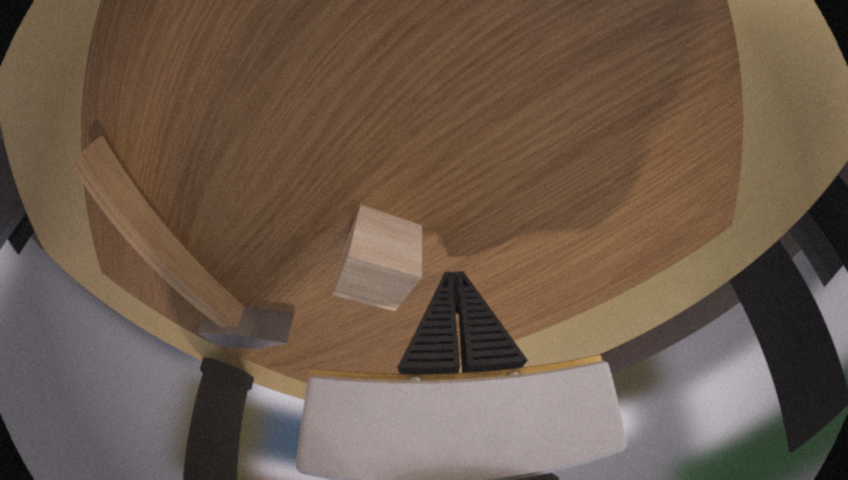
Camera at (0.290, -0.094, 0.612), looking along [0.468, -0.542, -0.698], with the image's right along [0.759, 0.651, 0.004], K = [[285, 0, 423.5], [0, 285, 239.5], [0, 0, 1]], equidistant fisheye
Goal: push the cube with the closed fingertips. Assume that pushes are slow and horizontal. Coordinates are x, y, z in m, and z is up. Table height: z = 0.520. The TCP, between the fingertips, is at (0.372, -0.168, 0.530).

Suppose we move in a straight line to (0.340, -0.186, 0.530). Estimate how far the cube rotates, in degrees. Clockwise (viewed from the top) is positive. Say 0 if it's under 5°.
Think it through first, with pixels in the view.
The push goes from (453, 276) to (375, 266).
In the view, it goes mostly left.
The center of mass is at (377, 259). Projected to the push's height, it's at (378, 253).
The push's line passes below the center of mass.
Pushing left, below the center of mass, turns it clockwise.
Answer: 50
